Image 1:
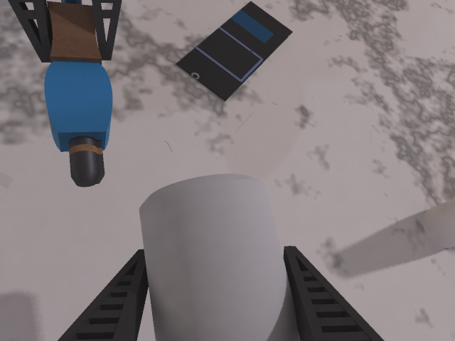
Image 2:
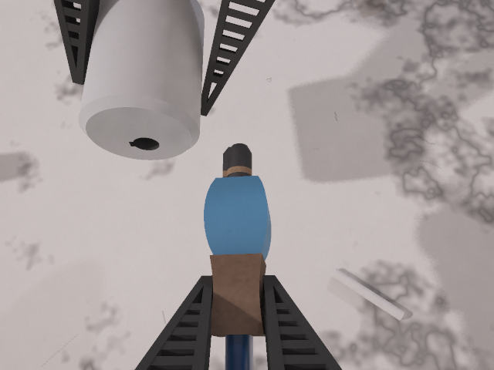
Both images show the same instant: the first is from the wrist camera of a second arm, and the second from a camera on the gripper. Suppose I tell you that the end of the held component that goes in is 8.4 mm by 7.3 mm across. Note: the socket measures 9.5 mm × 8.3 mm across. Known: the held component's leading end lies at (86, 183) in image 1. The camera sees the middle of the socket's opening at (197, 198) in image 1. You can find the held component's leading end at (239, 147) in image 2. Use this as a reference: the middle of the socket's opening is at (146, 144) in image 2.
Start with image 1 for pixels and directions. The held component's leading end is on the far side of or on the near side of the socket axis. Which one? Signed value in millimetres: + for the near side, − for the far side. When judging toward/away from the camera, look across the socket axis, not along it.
9
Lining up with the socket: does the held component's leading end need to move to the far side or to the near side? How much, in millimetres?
9 mm to the far side
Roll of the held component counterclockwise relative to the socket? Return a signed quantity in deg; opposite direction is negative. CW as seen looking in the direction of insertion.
7.8
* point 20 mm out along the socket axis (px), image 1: (186, 137)
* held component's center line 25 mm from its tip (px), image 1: (79, 101)
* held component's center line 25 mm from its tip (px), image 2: (239, 227)
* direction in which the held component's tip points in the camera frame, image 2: [-0.01, -0.93, 0.38]
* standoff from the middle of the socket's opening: 6 mm
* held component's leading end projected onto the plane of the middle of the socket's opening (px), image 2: (239, 130)
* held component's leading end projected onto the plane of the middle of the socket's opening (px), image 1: (88, 204)
